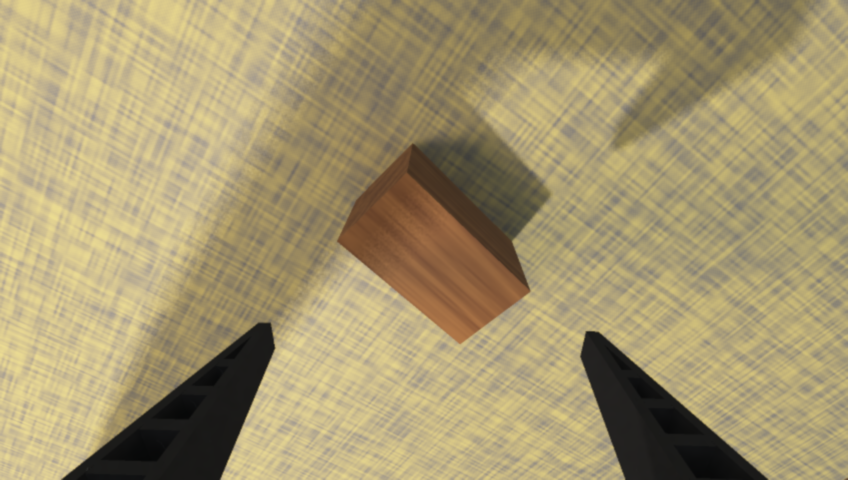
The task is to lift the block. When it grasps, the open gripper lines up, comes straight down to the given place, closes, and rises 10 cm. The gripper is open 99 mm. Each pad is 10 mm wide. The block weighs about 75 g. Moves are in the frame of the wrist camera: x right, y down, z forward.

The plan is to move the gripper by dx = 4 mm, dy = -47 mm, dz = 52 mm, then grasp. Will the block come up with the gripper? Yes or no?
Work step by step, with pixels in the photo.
Open fingertips: [324, 202] and [548, 207]
Their height above the table: 16 mm
Way in: clear.
The fingers overlap it by 30 mm from their tips.
Width at the pads: 57 mm
Once gripped, the pads press on it about 15° from head-on.
Weight: about 75 g
Center of mass: [435, 241], 19 mm horizontally from the middle of where it's gripped
The pads can hold that.
Answer: Yes
